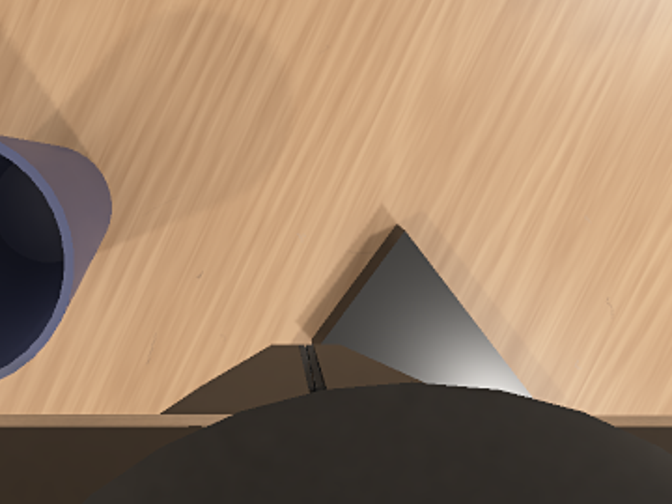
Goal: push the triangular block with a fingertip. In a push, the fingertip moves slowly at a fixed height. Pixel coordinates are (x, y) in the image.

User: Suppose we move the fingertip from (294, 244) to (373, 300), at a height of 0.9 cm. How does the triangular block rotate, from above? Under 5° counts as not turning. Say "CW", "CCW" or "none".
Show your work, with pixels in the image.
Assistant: In the image, it goes mostly right.
The center of mass is at (423, 334).
The push's line passes through the center of mass.
Pushing right, through the center of mass, slides it with almost no turn.
Answer: none
